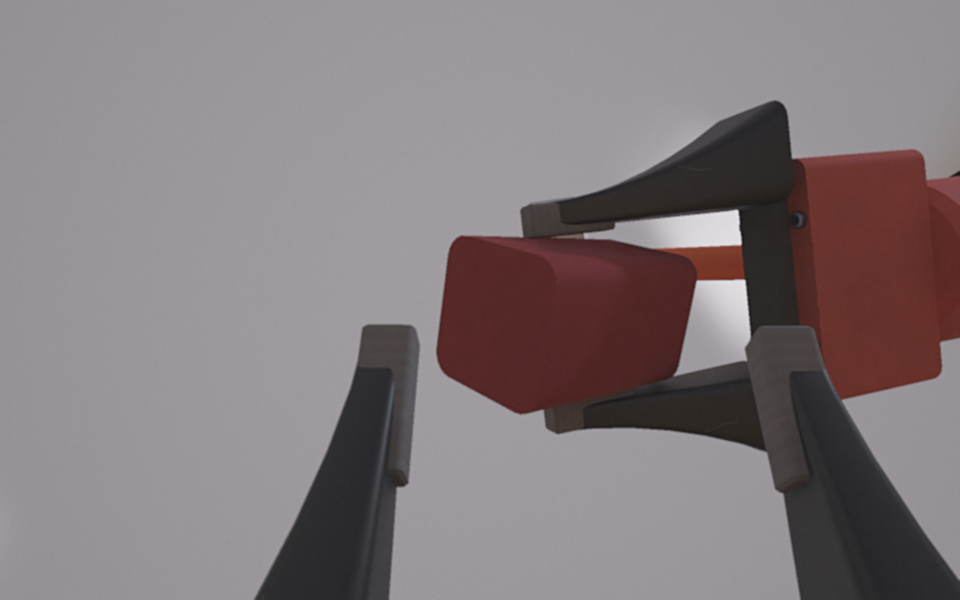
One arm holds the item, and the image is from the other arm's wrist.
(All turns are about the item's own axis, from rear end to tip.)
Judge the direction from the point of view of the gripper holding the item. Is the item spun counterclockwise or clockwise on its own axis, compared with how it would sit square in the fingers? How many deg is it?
Counterclockwise, 17°
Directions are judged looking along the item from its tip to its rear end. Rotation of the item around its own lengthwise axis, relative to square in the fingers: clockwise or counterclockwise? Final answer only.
Clockwise
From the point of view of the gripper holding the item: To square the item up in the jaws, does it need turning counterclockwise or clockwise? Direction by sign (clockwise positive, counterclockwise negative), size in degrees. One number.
17
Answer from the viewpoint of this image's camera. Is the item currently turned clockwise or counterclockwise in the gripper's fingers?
Clockwise
